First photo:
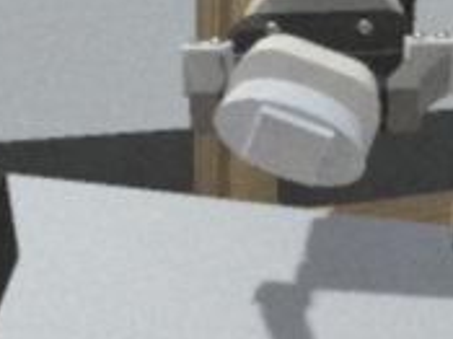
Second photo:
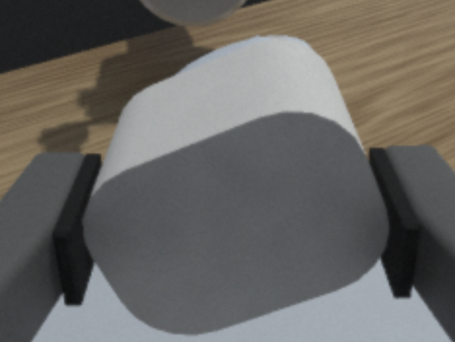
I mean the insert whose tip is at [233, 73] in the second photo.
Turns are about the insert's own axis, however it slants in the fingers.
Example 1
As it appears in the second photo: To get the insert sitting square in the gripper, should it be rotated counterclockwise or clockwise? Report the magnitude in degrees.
22 degrees clockwise
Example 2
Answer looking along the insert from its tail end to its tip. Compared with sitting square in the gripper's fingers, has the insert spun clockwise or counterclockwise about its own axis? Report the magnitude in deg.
22 degrees counterclockwise
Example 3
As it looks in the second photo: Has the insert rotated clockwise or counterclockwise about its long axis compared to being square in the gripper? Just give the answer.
counterclockwise
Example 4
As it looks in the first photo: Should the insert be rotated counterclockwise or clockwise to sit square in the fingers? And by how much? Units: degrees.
22 degrees counterclockwise
